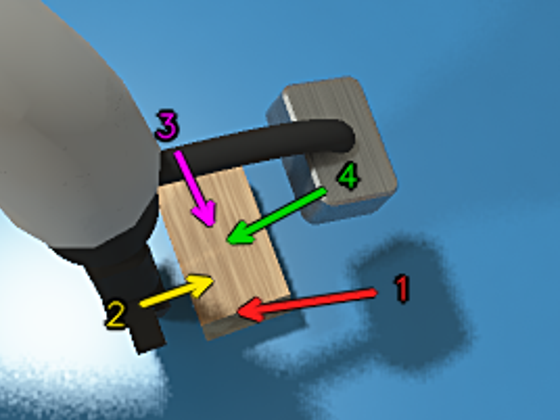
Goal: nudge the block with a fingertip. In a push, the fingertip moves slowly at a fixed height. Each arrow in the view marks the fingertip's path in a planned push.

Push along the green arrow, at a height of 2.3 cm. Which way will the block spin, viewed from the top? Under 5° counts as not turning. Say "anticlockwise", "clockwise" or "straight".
straight
